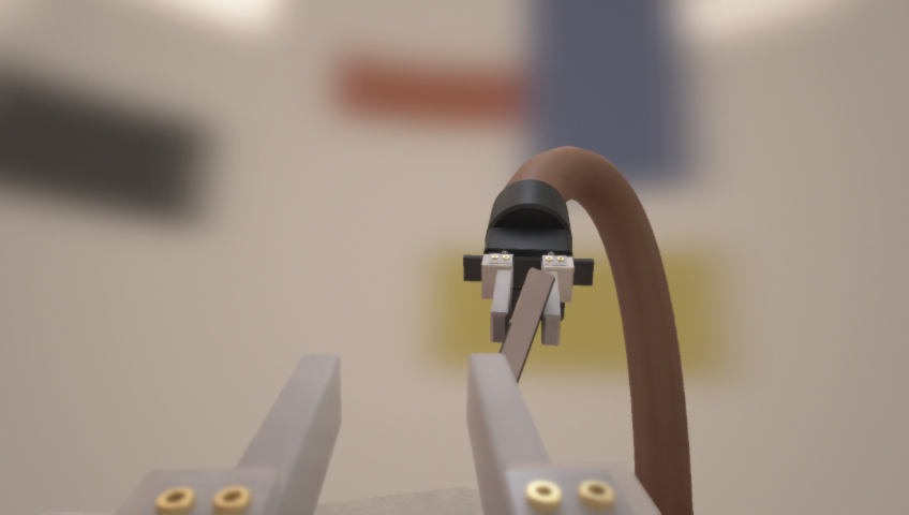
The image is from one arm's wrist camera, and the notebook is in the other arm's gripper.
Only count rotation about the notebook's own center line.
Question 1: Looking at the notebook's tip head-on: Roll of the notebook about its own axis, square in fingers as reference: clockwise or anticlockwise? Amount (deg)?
clockwise, 18°
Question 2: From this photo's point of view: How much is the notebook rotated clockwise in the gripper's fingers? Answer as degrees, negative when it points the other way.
18
